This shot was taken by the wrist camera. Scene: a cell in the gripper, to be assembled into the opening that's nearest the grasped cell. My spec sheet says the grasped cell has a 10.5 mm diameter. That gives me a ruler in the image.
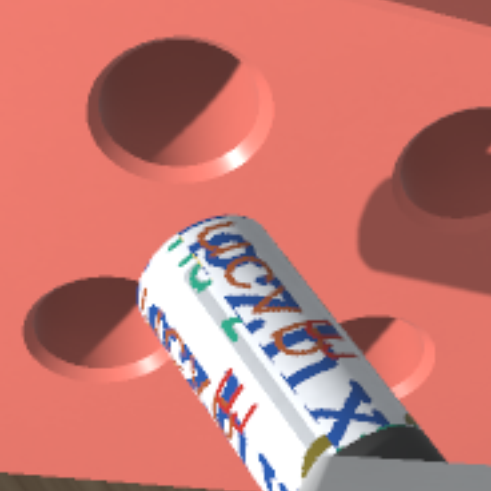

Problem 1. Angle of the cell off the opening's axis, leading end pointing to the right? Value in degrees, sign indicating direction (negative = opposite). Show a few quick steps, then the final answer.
Leading end at [202, 270]
10 mm back along its center line: [273, 367]
If it were straight, that would be at [218, 380]
The difference has a component of 57.0 px to the right
At about 15.17 px/mm, that's 57.0 / 15.17 = 3.8 mm
Its rear end leans asin(3.8 / 10) = 22° that way, so its leading end points to the left
=> -22
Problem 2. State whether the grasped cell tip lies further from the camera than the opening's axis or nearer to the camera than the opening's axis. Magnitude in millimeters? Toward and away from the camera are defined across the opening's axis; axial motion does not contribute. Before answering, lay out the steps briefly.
Leading end at [202, 270], opening at [181, 113]
Gap along the axis ≈ 11.5 mm
Pushed straight in, it lands at [187, 160]
Its miss has a component of 46.6 px further from the camera
Scale that way ≈ 10.61 px/mm
Offset = 46.6 / 10.61 = 4.4 mm
=> 4.4 mm further
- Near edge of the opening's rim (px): [172, 47]
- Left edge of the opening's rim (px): [100, 122]
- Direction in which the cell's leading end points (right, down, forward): [-0.55, -0.70, 0.45]
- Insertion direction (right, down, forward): [-0.20, -0.80, 0.57]
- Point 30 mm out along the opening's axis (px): [227, 442]
